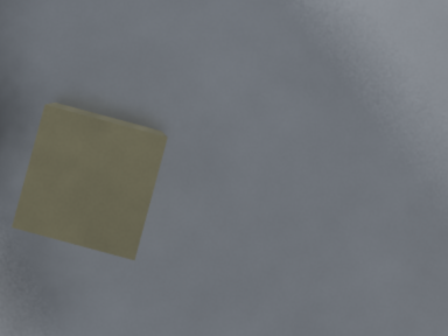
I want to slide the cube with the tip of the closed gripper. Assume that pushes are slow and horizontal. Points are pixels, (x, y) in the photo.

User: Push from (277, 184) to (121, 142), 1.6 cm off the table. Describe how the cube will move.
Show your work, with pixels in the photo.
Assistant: In the photo, it goes mostly left.
The center of mass is at (92, 175).
The push's line passes above the center of mass.
Pushing left, above the center of mass, turns it counterclockwise.
Answer: It slides, and turns counterclockwise by about 55° (seen from above).
